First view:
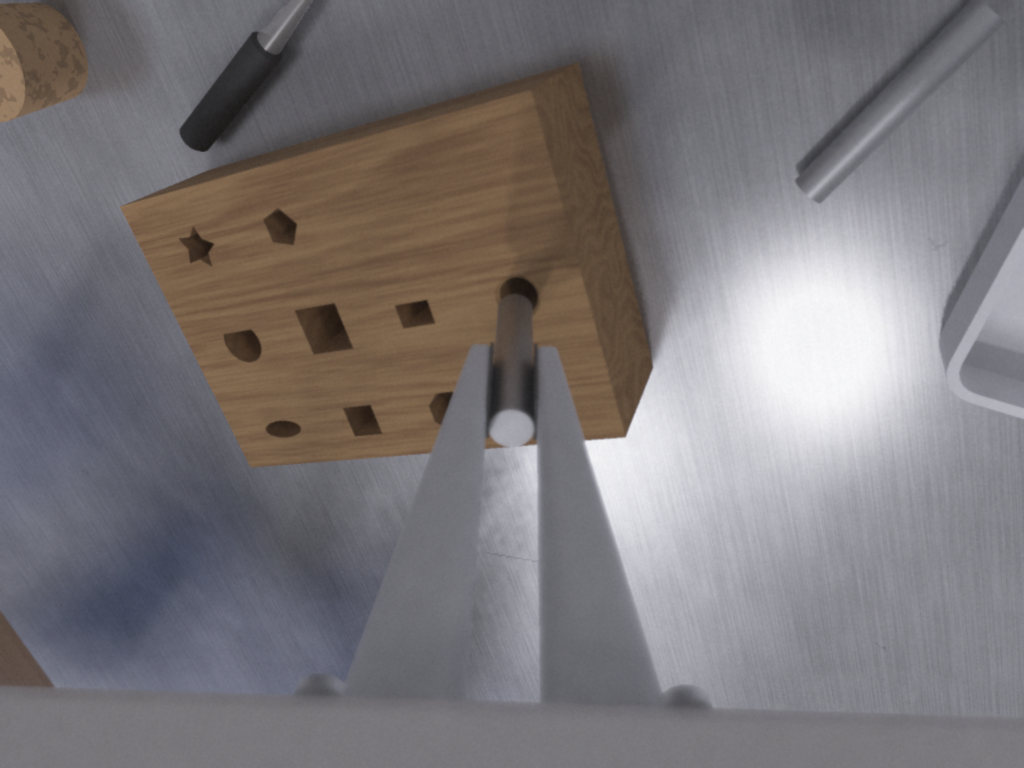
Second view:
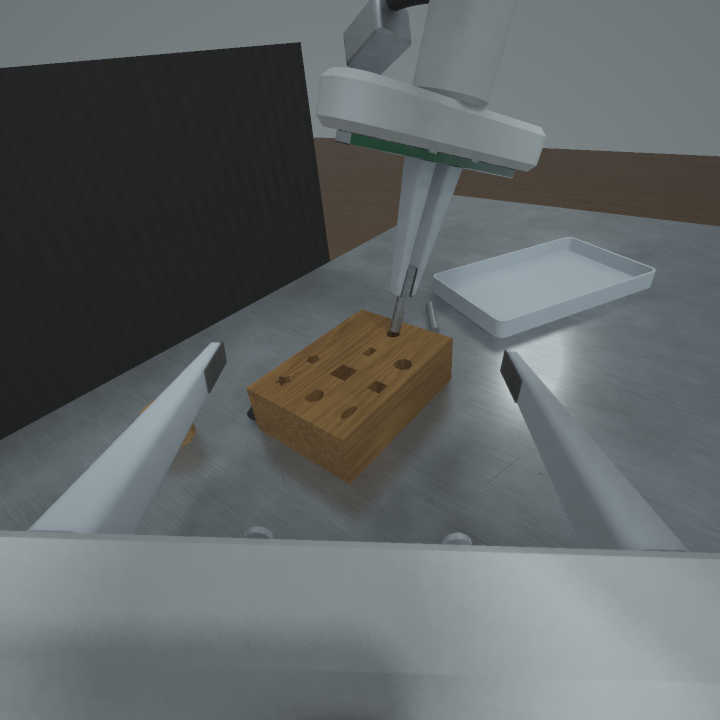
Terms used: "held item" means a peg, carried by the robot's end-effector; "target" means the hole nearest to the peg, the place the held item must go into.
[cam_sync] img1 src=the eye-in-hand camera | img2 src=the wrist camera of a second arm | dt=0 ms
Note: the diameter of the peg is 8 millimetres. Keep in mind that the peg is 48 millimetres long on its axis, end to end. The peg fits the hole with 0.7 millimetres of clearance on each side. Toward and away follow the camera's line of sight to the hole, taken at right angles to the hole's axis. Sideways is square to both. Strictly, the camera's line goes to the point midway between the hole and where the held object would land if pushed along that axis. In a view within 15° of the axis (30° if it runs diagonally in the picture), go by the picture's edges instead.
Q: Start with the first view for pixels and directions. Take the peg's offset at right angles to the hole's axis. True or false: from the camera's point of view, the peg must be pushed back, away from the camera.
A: False
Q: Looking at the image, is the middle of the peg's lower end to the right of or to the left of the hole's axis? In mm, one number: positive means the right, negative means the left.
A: +1
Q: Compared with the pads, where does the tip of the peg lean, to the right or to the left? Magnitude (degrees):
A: 0°
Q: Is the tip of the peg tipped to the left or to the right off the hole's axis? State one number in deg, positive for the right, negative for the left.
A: -15
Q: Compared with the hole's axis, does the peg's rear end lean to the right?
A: Yes
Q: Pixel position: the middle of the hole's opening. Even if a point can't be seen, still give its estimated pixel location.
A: (517,297)
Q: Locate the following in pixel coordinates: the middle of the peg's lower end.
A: (515,310)
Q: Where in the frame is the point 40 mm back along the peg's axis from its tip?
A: (512,404)
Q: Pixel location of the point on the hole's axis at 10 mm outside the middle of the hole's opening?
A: (503,315)
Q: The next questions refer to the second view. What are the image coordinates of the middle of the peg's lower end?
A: (394,330)
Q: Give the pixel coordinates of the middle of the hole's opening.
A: (393,333)
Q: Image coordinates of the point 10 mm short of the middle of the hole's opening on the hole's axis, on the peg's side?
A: (392,321)
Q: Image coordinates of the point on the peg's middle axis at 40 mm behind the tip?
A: (407,277)
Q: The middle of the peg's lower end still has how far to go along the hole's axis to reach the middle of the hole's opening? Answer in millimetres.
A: 3 mm
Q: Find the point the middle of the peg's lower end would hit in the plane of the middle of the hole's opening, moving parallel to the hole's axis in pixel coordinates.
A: (395,334)
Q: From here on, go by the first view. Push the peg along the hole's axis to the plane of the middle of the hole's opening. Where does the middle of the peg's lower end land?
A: (519,304)
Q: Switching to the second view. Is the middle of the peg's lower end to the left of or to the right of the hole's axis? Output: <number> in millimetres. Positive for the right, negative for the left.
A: +1
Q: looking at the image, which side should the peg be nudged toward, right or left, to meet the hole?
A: left
